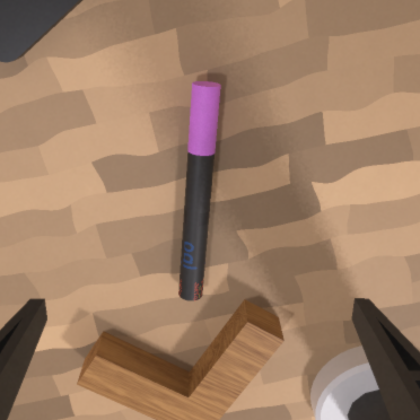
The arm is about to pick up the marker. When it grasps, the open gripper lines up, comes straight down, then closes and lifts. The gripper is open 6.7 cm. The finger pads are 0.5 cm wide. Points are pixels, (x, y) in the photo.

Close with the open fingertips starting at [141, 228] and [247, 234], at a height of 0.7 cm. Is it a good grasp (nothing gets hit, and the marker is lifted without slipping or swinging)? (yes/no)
yes
